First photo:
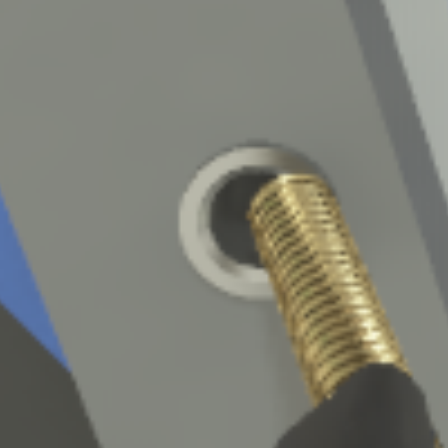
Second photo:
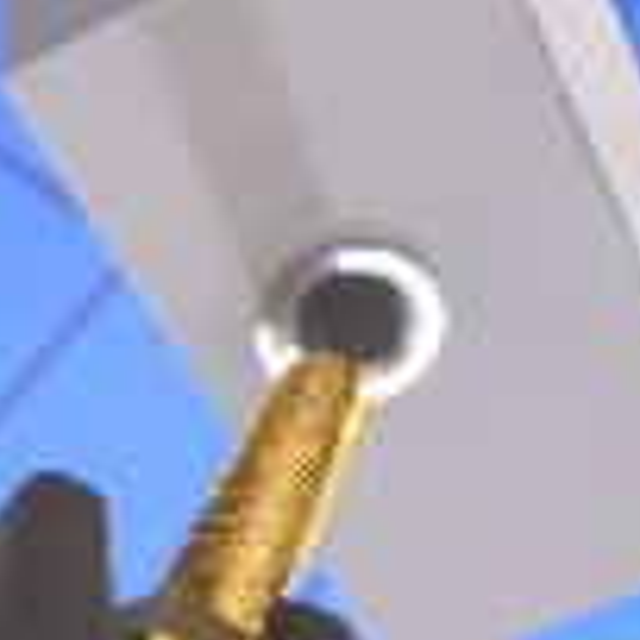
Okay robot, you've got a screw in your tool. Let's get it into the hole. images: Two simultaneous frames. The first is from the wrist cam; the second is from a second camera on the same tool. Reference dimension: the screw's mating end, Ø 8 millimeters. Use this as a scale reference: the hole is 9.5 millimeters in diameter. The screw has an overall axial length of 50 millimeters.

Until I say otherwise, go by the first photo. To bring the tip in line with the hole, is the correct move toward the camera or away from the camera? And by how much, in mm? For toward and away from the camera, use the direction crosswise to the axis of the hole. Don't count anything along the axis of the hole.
away, 4 mm
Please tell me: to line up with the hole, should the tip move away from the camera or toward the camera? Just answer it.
away
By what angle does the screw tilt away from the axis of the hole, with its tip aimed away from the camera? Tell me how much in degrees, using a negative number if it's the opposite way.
-12.5
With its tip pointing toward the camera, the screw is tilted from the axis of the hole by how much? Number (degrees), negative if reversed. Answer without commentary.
12.5
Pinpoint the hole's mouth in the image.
[259, 223]
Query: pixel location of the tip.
[291, 208]
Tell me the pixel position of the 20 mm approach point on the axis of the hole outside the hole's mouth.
[243, 313]
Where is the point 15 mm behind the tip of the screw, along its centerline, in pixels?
[331, 312]
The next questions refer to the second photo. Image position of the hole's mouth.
[350, 329]
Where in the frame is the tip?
[322, 397]
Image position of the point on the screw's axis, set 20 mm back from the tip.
[264, 509]
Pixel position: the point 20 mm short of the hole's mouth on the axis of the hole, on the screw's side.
[380, 485]
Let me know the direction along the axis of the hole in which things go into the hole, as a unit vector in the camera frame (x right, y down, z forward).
[-0.04, -0.66, 0.75]
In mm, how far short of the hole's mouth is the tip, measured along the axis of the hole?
4 mm
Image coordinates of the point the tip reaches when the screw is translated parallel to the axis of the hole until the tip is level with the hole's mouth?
[317, 367]
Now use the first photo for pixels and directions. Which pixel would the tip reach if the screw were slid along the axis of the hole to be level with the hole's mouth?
[293, 192]
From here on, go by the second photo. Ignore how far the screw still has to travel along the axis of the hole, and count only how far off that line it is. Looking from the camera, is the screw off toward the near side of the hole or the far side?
Far side
